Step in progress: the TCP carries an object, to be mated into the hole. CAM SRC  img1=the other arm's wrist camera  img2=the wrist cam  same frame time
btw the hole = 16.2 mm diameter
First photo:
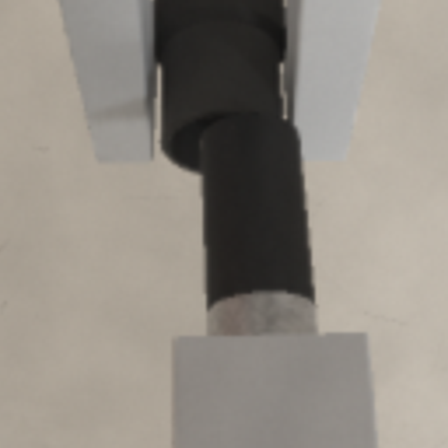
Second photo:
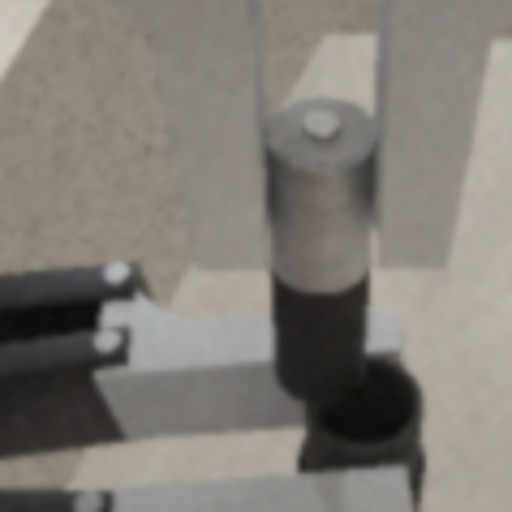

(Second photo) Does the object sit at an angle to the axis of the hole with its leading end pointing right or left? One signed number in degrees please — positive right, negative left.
0
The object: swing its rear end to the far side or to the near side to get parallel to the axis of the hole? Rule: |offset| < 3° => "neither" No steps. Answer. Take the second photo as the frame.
neither
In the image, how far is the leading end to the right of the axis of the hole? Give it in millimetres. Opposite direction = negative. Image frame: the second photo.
-7
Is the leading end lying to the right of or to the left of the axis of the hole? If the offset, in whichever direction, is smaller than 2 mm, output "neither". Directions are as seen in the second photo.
left
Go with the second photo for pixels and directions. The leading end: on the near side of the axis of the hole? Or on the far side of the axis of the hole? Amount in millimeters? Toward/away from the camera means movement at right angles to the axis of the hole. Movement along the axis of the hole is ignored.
4 mm to the far side
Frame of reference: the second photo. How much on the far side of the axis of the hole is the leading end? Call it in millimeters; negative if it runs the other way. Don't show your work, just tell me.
4
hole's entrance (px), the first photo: (222, 145)
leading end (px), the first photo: (249, 138)
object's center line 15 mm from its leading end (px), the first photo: (256, 232)
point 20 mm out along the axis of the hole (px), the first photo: (226, 265)
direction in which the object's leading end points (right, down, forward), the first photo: [-0.04, -0.87, 0.48]
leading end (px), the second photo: (319, 369)
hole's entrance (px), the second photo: (364, 401)
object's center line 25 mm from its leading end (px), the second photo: (320, 263)
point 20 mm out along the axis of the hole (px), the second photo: (368, 323)
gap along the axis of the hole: 3 mm
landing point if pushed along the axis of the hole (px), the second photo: (319, 381)
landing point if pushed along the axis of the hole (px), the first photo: (249, 118)
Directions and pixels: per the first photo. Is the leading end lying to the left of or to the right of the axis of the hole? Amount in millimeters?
4 mm right
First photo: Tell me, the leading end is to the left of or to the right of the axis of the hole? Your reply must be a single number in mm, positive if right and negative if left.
4
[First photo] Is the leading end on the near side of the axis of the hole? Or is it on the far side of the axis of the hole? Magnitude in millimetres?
7 mm to the near side
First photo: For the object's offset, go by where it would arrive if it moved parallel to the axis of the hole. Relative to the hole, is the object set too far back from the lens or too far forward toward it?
Too far forward toward the lens, 7 mm.
